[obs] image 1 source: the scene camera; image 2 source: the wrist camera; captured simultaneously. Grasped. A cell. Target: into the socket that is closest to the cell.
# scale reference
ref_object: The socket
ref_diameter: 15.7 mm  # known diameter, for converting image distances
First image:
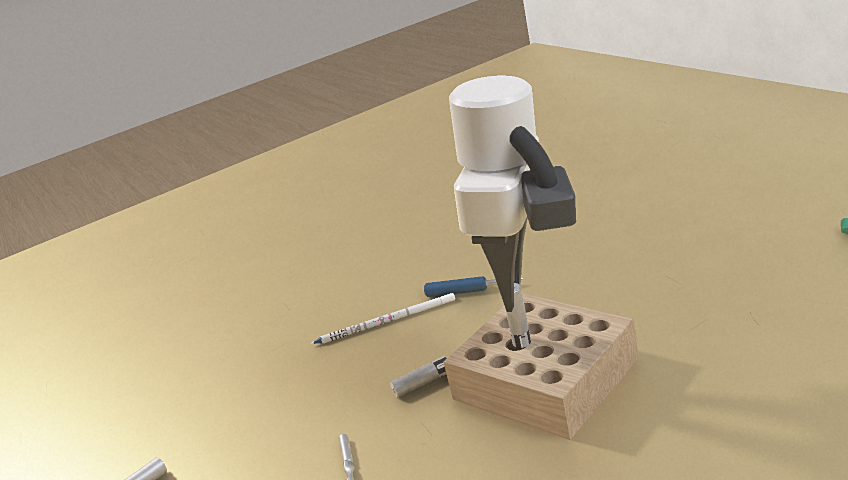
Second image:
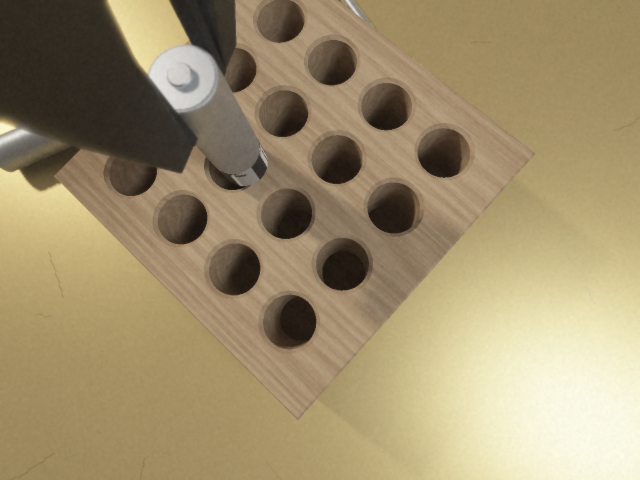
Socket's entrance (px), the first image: (516, 343)
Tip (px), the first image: (521, 342)
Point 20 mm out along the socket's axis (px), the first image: (512, 322)
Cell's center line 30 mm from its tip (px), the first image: (515, 310)
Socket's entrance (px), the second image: (232, 164)
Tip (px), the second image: (245, 163)
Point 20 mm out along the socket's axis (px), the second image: (211, 139)
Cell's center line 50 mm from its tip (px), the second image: (181, 77)
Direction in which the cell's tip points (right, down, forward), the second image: [0.07, 0.15, 0.99]
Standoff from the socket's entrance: 0.1 mm
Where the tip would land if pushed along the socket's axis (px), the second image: (245, 164)
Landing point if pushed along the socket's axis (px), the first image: (521, 342)

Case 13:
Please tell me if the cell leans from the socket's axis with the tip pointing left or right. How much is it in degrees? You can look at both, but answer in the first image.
0 deg

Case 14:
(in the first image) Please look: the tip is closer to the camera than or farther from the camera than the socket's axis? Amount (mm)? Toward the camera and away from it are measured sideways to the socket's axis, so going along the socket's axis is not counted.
Farther, 0.3 mm

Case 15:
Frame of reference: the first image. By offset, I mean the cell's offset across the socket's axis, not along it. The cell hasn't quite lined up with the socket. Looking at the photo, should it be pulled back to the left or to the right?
It should be pulled back to the left.

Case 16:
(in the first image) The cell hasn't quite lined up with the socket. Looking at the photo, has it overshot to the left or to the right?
It has overshot to the right.
